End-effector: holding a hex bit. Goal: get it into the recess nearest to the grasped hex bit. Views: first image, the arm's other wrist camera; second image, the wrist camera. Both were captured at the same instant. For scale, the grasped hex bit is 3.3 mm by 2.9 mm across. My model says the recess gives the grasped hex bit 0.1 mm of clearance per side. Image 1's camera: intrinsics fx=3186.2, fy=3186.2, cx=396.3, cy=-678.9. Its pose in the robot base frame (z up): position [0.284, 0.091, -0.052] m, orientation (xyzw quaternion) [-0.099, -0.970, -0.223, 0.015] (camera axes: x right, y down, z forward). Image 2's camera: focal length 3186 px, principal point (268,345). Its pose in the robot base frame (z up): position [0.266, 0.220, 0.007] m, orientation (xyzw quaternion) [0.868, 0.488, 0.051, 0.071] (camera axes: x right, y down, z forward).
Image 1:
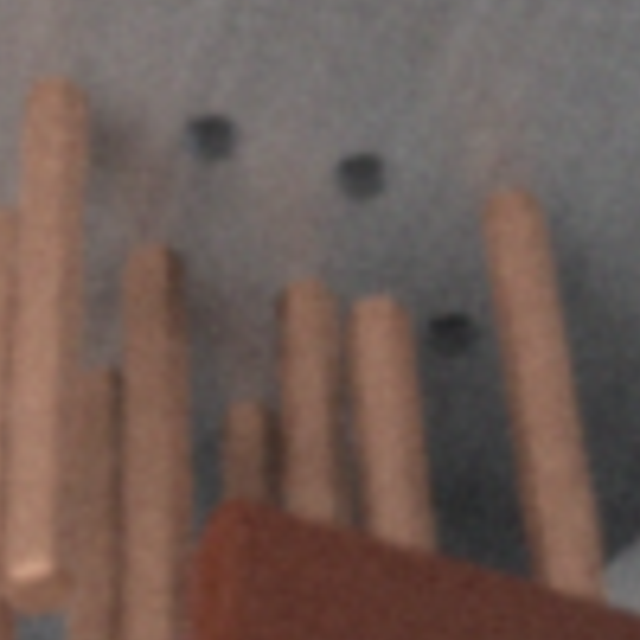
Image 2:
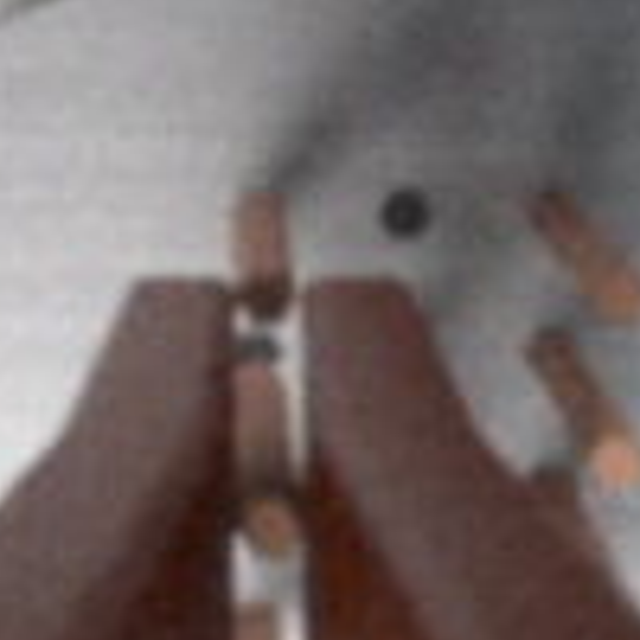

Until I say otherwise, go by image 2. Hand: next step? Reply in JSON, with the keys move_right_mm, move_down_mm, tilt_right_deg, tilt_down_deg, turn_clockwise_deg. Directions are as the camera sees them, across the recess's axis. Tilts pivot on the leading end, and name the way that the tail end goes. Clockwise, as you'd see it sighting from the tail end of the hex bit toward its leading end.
{"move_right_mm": 0.1, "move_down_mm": 0.0, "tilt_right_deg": 0, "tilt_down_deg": 0, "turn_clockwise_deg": 0}
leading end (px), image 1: (376,317)
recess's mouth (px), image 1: (363,176)
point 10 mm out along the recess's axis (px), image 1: (375,309)
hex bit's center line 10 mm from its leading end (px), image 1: (390,466)
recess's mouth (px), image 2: (256,353)
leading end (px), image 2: (258,386)
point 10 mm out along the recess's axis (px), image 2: (259,383)
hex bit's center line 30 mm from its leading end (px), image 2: (267,500)
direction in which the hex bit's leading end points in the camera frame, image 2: [-0.02, -0.17, 0.98]
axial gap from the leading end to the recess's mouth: 11 mm
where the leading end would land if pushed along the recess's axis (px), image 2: (255,354)
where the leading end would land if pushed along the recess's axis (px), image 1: (362,175)
